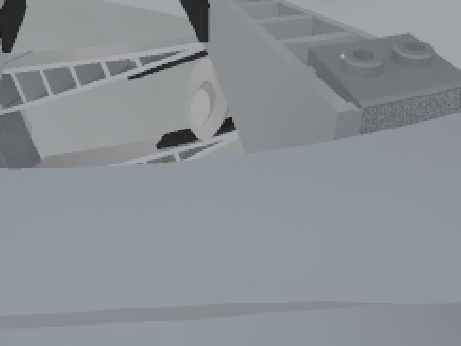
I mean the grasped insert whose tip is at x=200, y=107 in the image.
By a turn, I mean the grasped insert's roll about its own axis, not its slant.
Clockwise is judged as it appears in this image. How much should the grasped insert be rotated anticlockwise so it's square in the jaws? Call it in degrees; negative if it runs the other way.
+27
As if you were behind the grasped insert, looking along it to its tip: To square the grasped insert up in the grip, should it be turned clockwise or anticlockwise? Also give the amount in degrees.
27° clockwise
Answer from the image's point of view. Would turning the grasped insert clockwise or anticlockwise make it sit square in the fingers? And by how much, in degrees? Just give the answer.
27° anticlockwise
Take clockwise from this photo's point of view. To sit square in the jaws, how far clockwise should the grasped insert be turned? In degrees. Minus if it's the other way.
-27
